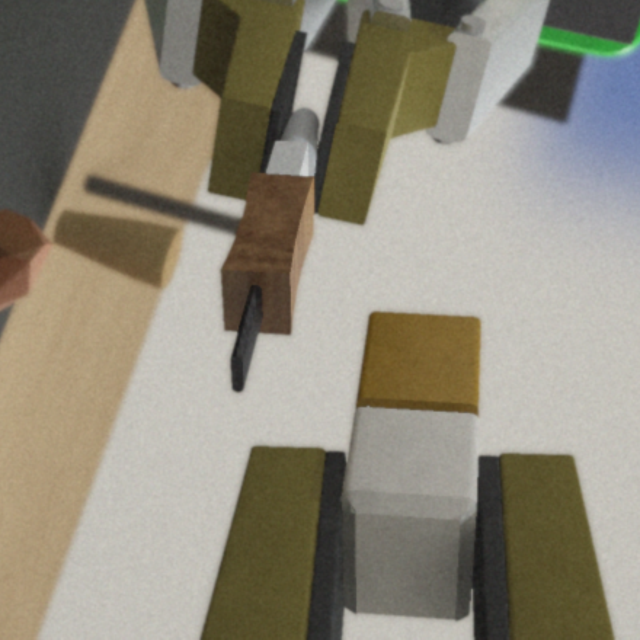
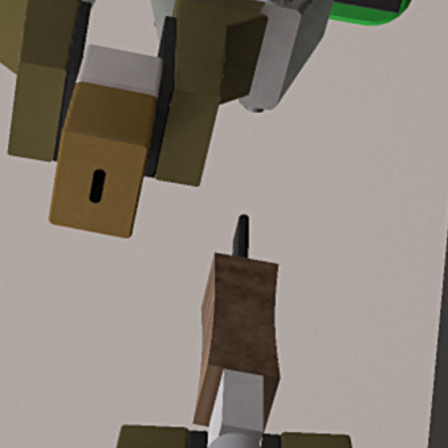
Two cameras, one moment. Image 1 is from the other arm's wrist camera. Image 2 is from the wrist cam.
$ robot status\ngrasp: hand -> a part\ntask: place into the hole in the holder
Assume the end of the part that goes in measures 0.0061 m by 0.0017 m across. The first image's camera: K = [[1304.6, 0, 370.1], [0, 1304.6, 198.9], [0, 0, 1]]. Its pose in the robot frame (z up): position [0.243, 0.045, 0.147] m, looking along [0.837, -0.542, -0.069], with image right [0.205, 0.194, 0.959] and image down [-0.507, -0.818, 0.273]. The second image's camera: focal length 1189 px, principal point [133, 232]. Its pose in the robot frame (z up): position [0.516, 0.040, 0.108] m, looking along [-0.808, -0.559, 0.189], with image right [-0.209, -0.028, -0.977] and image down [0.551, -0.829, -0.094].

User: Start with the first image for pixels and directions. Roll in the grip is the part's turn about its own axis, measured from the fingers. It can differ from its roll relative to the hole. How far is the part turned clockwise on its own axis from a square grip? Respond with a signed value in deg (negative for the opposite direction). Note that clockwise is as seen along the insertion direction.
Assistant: 10

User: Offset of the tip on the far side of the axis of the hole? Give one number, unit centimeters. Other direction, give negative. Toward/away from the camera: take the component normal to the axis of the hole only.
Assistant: 0.62

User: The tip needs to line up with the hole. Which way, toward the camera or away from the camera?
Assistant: toward

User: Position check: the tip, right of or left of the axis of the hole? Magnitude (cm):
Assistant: left, 2.24 cm

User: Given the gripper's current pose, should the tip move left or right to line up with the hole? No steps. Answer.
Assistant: right
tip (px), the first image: [236, 375]
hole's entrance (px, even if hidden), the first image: [423, 369]
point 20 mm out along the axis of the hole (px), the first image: [431, 273]
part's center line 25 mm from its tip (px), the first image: [268, 259]
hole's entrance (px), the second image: [97, 186]
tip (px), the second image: [241, 229]
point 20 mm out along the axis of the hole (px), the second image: [80, 261]
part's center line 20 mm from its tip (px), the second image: [238, 308]
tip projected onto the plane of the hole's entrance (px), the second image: [241, 228]
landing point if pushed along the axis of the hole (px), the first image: [236, 376]
